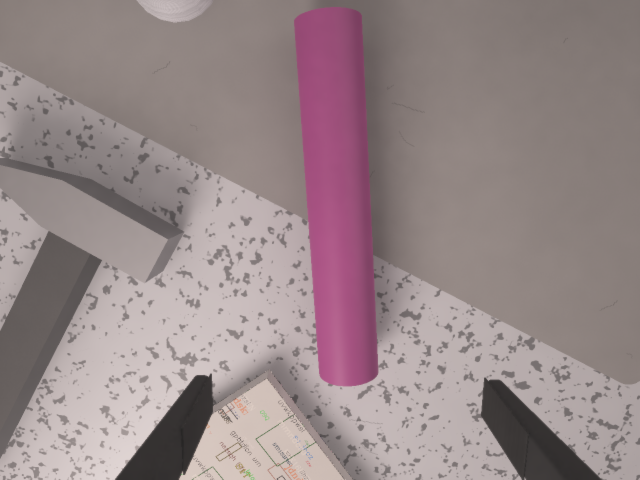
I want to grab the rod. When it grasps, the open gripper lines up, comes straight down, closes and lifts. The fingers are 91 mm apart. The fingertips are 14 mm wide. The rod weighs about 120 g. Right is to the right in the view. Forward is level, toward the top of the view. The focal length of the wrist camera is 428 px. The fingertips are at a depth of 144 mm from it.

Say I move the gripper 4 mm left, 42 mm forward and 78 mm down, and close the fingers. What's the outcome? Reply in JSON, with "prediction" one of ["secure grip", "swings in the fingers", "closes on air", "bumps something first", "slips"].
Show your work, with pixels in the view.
Open fingertips: (241, 234) and (422, 237)
Their height above the table: 17 mm
Way in: clear.
The fingers overlap it by 14 mm from their tips.
Width at the pads: 31 mm
Once gripped, the pads press on it about 5° from head-on.
Weight: about 120 g
Center of mass: (338, 207), 15 mm horizontally from the middle of where it's gripped
The pads can hold that.
Answer: {"prediction": "secure grip"}

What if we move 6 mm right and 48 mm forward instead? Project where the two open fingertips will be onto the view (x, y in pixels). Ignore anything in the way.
(226, 253) and (512, 257)

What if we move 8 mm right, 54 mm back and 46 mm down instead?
(258, 448) and (454, 451)

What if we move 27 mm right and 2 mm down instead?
(291, 389) and (557, 393)

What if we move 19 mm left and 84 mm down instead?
(216, 311) and (387, 313)

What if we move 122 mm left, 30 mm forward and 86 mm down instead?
(19, 254) and (193, 257)

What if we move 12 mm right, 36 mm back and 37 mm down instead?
(265, 426) and (474, 429)
